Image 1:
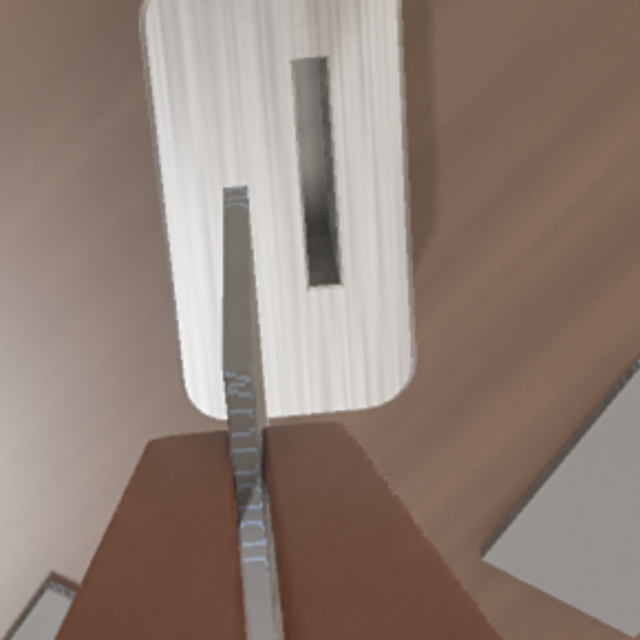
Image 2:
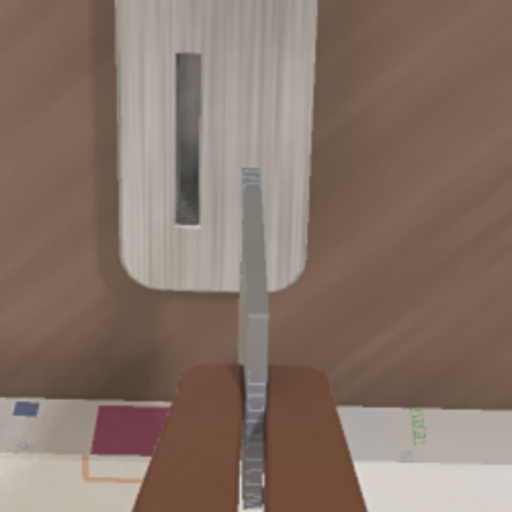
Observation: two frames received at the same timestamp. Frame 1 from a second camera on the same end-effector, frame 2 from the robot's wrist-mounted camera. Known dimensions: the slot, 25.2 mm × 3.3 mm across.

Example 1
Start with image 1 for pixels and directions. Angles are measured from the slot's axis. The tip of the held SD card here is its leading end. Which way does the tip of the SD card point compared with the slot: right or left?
Right
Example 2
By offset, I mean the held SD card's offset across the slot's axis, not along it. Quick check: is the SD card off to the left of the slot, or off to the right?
It's off to the left.
